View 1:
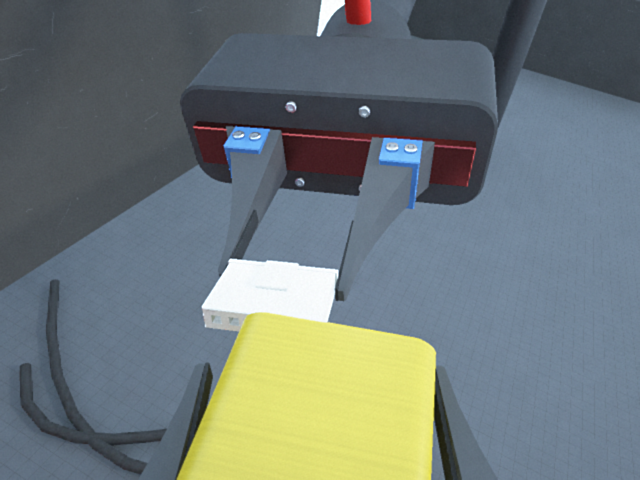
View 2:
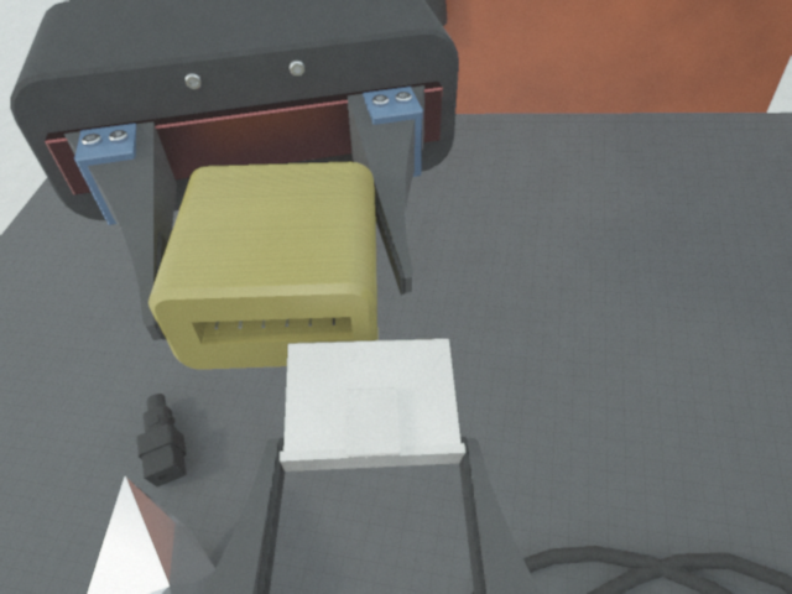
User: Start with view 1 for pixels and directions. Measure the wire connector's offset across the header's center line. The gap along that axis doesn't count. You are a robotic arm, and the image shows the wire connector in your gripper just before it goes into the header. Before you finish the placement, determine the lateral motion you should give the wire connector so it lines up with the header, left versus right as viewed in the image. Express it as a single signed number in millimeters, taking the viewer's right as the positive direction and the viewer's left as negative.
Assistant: +23.2 mm

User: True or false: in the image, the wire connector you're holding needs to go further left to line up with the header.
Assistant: False

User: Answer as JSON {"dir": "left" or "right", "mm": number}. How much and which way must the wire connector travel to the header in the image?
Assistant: {"dir": "right", "mm": 23.2}

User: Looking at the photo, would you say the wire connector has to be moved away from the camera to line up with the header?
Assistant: No

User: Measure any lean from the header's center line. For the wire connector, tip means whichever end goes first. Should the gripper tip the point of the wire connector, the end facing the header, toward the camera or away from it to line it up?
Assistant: Away from it
